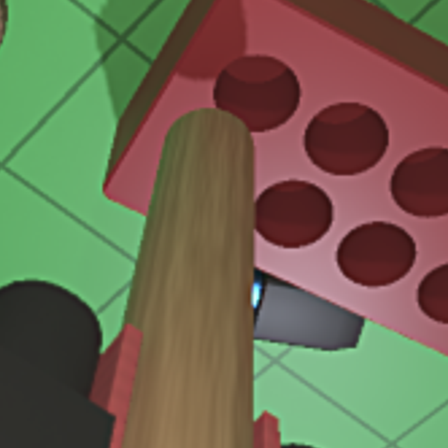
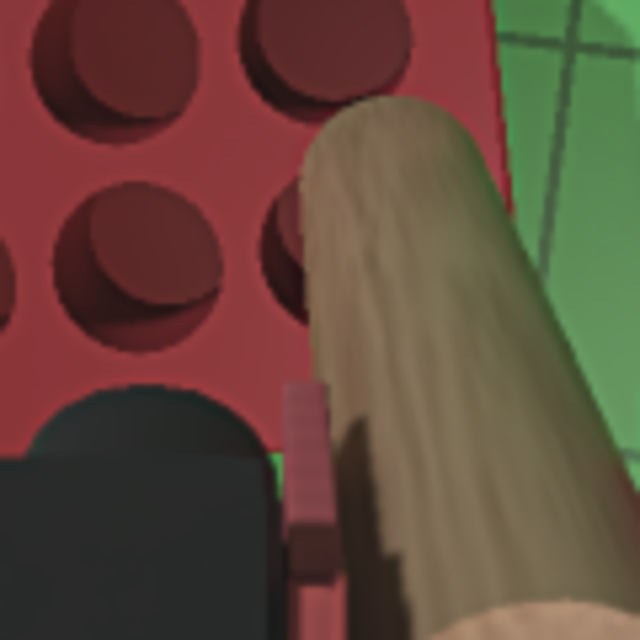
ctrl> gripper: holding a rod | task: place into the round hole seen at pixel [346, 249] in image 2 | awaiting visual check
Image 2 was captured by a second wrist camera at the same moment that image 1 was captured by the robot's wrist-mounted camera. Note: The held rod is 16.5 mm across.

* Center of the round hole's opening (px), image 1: [256, 94]
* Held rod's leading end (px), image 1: [208, 150]
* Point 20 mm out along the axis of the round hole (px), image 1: [258, 148]
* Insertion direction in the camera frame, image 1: [-0.01, -0.43, 0.90]
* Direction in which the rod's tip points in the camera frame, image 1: [0.00, -0.31, 0.95]
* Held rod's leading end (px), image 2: [393, 187]
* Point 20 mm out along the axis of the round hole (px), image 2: [335, 295]
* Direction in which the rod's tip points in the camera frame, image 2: [0.00, -0.13, 0.99]
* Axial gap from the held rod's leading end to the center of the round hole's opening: 14.2 mm
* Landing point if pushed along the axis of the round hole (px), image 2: [396, 163]
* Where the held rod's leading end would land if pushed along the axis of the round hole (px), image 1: [211, 112]
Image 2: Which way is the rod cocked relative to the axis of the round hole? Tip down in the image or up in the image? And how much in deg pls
Up, 6 degrees
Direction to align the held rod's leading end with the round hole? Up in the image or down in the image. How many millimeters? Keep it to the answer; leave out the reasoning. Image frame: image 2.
Down, 8.4 mm
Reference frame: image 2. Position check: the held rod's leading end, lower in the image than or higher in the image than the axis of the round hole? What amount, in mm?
Higher, 8.4 mm
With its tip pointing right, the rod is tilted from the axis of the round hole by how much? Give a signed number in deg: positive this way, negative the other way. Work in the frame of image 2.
-5
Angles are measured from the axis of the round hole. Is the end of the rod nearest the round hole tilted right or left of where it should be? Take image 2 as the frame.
left
